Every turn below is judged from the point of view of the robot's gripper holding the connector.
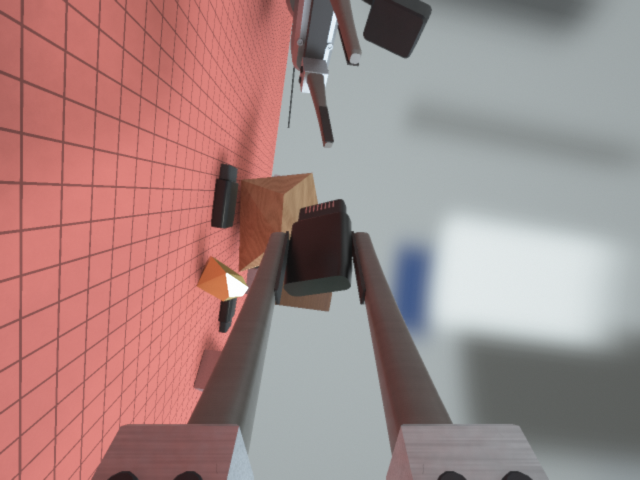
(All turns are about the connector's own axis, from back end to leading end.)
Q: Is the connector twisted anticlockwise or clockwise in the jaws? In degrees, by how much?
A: 21° anticlockwise

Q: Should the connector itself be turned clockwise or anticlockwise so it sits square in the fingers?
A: clockwise

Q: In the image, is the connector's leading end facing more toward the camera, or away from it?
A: away
